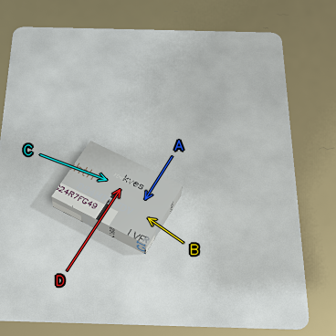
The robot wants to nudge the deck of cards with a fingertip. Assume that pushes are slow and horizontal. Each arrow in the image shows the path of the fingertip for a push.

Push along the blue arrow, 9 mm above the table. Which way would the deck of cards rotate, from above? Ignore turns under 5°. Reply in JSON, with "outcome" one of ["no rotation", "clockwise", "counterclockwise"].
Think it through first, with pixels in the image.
The push goes from (172, 156) to (145, 199).
In the image, it goes mostly down.
The center of mass is at (117, 196).
The push's line passes right of the center of mass.
Pushing down, right of the center of mass, turns it clockwise.
Answer: {"outcome": "clockwise"}
